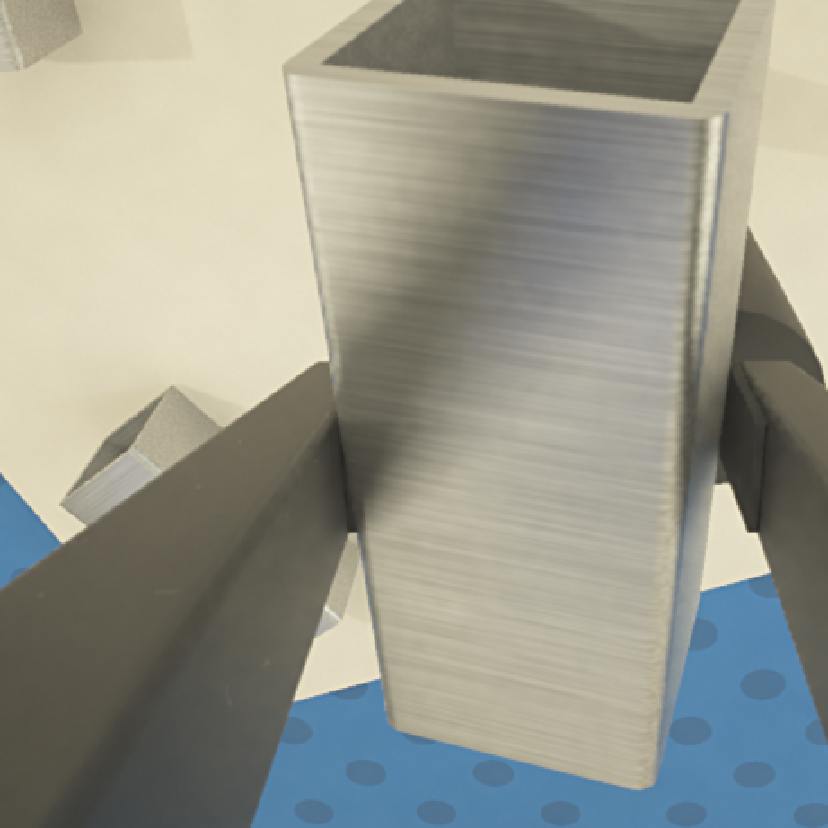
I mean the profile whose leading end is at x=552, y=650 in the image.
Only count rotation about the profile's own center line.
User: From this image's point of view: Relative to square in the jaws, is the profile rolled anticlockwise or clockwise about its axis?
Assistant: clockwise

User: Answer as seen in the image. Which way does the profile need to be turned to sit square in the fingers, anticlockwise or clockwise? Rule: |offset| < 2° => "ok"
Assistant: anticlockwise

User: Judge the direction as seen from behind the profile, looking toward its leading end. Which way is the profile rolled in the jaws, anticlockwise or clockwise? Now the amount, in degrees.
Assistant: 16° clockwise

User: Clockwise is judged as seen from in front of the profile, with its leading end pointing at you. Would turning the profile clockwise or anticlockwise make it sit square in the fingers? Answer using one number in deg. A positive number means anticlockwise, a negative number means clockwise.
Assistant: -16
